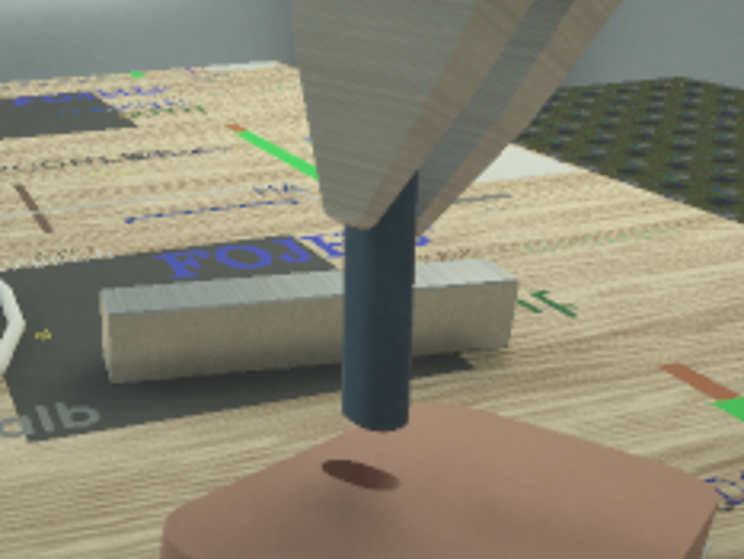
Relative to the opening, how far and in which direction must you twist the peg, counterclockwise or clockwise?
Twist it 29° counterclockwise.

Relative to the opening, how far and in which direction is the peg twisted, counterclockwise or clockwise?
It's twisted 29° clockwise.

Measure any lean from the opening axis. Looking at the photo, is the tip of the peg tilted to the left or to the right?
To the right.

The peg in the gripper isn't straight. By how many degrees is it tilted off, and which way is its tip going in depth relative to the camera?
7°, tip away from the camera

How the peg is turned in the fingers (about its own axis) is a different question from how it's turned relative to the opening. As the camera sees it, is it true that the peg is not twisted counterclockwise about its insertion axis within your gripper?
Yes

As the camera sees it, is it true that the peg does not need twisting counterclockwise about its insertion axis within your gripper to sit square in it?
No

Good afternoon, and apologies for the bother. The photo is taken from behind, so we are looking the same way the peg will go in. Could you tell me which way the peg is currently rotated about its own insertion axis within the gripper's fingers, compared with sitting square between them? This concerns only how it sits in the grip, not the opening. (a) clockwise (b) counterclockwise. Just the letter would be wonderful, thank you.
a
